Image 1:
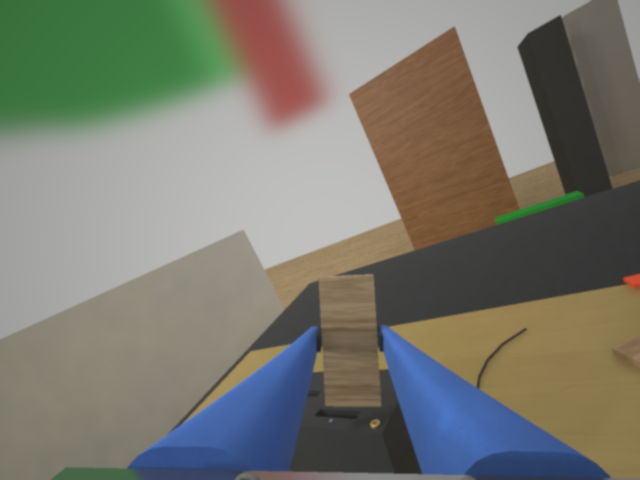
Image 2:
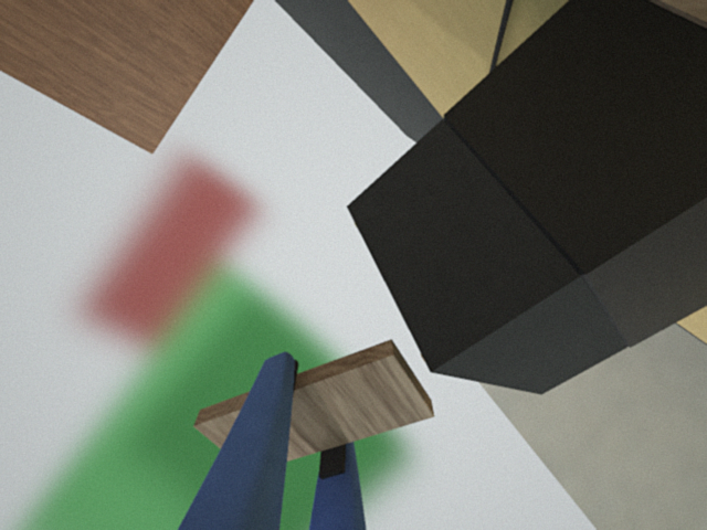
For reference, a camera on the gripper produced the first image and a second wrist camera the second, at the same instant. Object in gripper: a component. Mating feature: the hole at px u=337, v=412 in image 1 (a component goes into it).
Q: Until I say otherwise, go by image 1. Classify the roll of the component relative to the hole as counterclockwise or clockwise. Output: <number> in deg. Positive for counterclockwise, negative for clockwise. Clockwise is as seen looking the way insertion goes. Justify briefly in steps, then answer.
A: Across its tip, its midline runs from [326, 403] to [380, 403]
Matched to the hole, that would run from [330, 397] to [378, 410]
So it's rolled about 28° counterclockwise
Answer: 28

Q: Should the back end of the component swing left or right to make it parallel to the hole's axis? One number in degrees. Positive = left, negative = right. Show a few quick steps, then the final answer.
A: Tip at [353, 403]
50 mm back along its center line: [347, 308]
If it were straight, that would be at [322, 314]
The difference has a component of 25.8 px right
At about 1.87 px/mm, that's 25.8 / 1.87 = 13.8 mm
Its back end leans asin(13.8 / 50) = 16° that way, so its tip points left
Answer: 16

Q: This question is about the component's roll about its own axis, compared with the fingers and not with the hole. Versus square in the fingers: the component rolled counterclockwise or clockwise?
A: clockwise

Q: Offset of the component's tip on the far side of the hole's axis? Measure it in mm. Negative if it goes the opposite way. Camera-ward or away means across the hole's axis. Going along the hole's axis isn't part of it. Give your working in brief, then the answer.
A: Image 1: tip at [353, 403], hole at [337, 412]
Image 2: tip at [414, 379], hole at [461, 346]
Let g be the gap along the axis, d the offset away from image 1's camera, and s the offset to the right in image 1
s ≈ 10.1 mm
In image 1 it looks 1.0 mm out along the axis: 0.88 g + 0.48 d - 0.01 s = 1.0
In image 2 it looks 16.3 mm out along the axis: 0.97 g - 0.22 d + 0.13 s = 16.3
Solving: g = 11.3 mm, d = -18.4 mm
Answer: -18.4

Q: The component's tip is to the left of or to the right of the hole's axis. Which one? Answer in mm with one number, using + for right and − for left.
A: 10.1

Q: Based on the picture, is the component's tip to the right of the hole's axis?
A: yes

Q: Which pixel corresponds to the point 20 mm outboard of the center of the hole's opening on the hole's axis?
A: [325, 380]

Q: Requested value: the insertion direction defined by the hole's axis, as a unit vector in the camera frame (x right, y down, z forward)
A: [0.33, 0.94, -0.01]

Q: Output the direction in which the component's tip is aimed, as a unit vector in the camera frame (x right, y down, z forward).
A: [0.05, 1.00, -0.03]

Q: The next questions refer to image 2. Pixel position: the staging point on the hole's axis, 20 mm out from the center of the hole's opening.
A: [413, 377]

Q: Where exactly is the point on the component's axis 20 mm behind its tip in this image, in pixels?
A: [352, 400]

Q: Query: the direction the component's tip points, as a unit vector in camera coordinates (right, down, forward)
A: [0.88, -0.39, -0.27]

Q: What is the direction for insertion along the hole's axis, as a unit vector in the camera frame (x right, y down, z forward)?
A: [0.72, -0.60, -0.35]

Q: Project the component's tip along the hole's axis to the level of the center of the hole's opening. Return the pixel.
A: [446, 358]

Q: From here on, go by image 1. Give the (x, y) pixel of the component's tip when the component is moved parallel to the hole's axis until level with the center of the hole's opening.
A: [360, 423]
